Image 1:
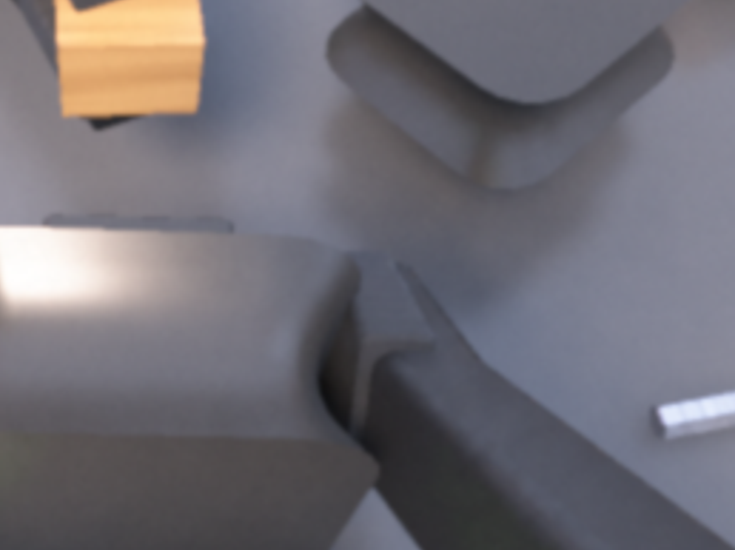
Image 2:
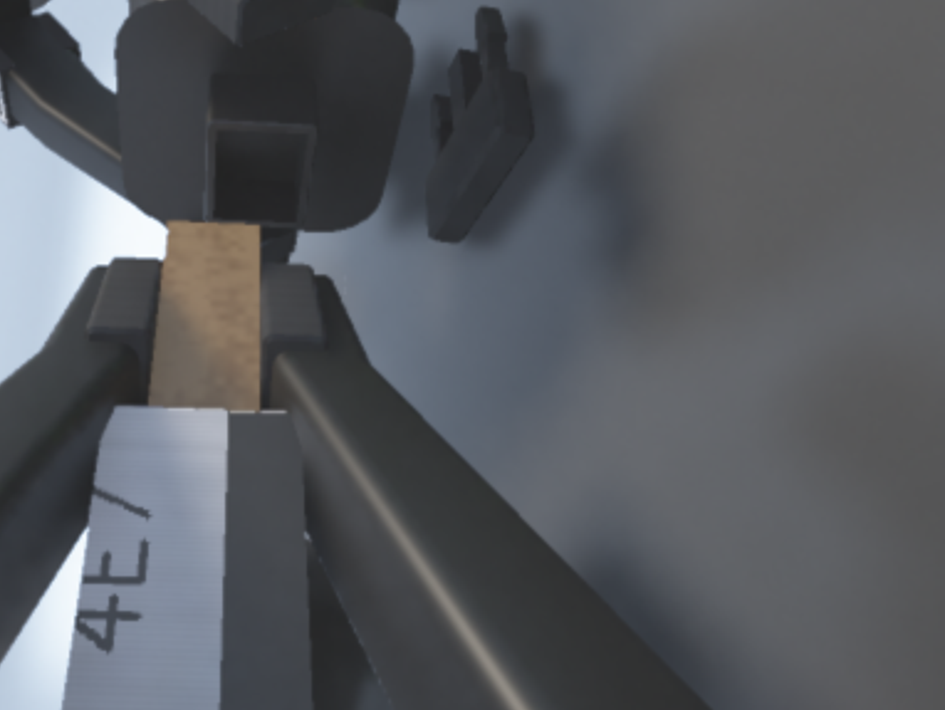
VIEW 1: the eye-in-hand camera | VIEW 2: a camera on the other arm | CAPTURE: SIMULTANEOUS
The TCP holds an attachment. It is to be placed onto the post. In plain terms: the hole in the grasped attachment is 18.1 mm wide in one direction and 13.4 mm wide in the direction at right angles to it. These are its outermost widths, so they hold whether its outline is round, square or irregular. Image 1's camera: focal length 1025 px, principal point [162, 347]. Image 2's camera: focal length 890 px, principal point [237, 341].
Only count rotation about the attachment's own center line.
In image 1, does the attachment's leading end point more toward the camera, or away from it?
away

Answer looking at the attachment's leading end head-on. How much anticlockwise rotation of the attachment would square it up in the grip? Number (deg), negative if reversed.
-1

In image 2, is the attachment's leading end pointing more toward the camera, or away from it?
toward
